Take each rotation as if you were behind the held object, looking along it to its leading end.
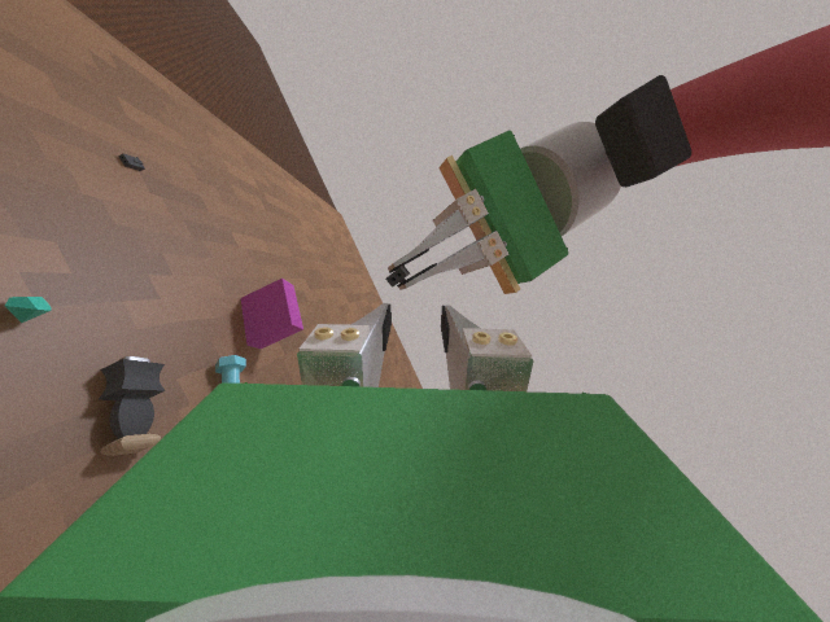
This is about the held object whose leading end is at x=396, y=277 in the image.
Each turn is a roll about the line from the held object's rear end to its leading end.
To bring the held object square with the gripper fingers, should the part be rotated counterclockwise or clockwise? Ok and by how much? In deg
Counterclockwise, 8°
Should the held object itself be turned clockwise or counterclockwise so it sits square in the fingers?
Counterclockwise
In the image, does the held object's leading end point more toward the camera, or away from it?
Toward
